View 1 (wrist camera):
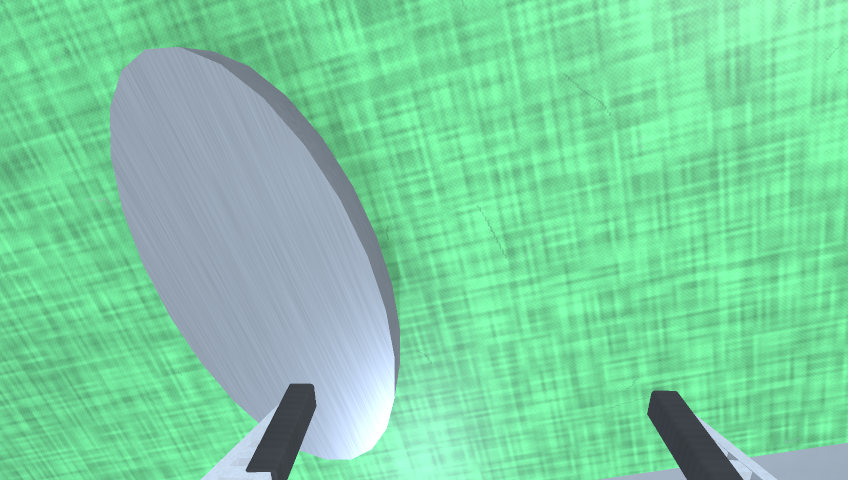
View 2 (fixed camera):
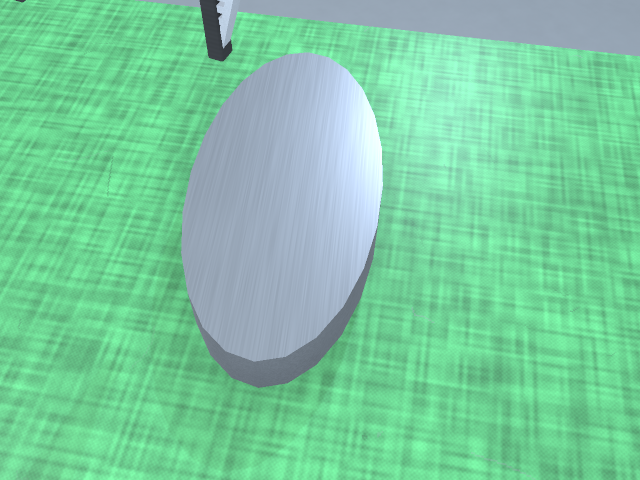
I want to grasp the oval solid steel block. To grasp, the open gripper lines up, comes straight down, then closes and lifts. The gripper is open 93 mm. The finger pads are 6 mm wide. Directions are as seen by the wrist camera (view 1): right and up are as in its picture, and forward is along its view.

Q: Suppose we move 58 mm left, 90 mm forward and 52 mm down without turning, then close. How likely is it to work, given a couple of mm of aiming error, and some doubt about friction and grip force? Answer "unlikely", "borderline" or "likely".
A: unlikely
